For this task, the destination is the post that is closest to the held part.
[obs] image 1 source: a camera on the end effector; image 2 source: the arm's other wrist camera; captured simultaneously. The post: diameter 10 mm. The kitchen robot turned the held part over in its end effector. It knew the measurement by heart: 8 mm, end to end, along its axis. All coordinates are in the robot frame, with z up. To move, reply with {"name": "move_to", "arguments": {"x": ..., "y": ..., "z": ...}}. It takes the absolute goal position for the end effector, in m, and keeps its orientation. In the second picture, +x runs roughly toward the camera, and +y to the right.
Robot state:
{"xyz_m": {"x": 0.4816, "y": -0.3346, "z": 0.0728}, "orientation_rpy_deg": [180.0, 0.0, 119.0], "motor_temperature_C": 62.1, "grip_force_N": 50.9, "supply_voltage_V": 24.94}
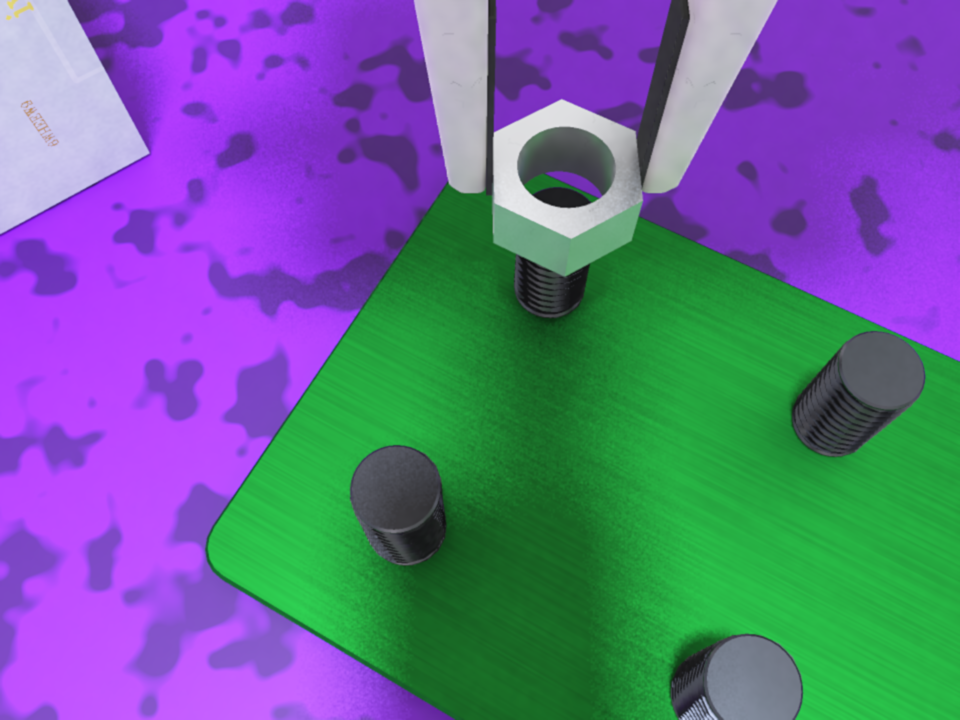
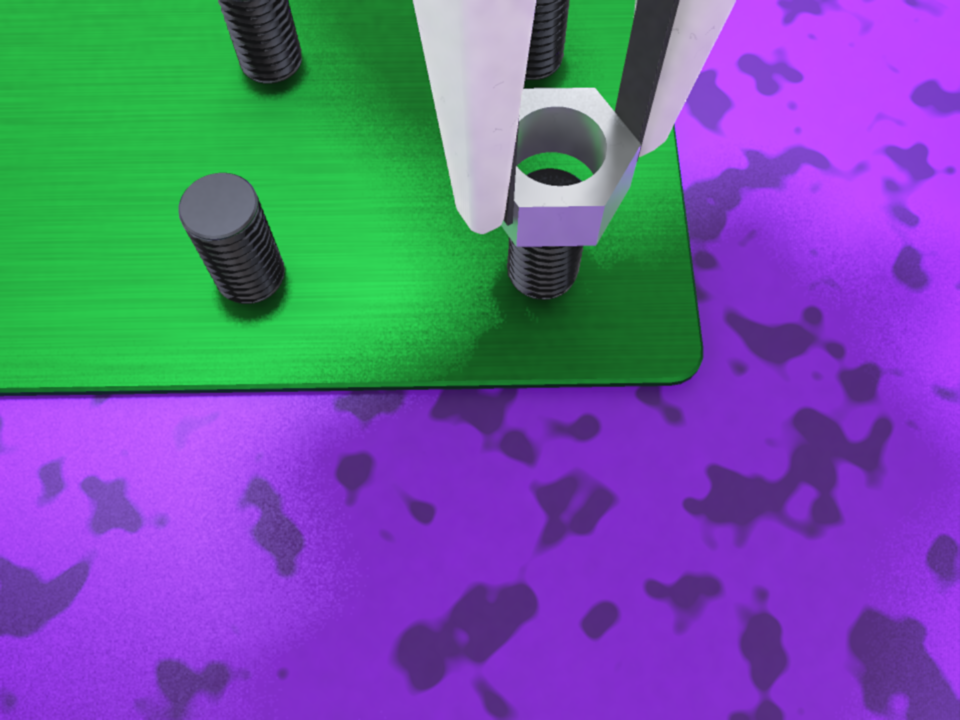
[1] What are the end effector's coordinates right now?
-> {"x": 0.4816, "y": -0.3346, "z": 0.0728}
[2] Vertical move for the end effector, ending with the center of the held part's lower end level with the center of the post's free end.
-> {"name": "move_to", "arguments": {"x": 0.4816, "y": -0.3346, "z": 0.0708}}
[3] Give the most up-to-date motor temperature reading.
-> 62.1 C
